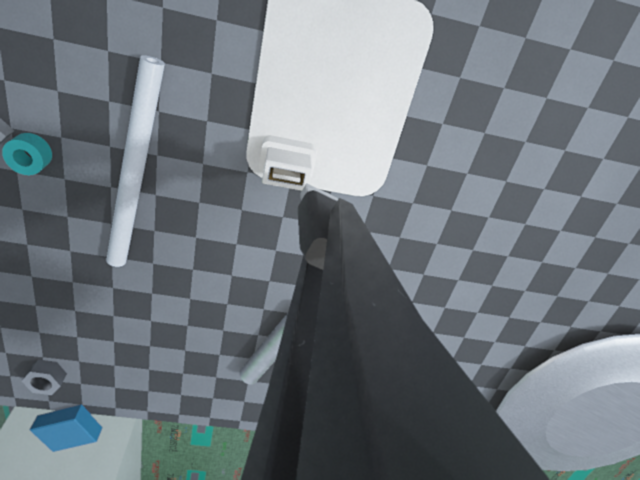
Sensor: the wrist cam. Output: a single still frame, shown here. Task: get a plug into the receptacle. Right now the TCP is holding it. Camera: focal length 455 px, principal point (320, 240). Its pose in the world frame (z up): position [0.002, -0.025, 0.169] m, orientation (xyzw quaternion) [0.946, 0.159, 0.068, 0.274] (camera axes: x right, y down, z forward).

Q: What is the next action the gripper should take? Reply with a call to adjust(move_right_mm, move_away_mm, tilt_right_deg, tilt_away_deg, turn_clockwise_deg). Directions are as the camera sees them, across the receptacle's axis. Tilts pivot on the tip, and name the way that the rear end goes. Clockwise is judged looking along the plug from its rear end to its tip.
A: adjust(-10.9, -2.3, -1, 7, -16)
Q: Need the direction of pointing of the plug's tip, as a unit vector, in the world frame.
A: [0.02, -0.12, -0.99]
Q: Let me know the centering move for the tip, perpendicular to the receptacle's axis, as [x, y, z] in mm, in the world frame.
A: [-11.0, -1.5, 0.0]
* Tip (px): (318, 195)
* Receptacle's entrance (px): (286, 176)
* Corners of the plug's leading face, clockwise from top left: (306, 182), (337, 197), (331, 208), (300, 193)
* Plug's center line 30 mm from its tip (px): (325, 233)
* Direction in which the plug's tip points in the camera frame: [-0.06, -0.44, 0.90]
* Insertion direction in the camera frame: [-0.04, -0.54, 0.84]
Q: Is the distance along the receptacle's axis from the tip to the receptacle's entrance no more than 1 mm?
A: No
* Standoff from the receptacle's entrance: 11 mm
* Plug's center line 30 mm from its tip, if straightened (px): (323, 245)
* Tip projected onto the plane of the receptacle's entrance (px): (317, 181)
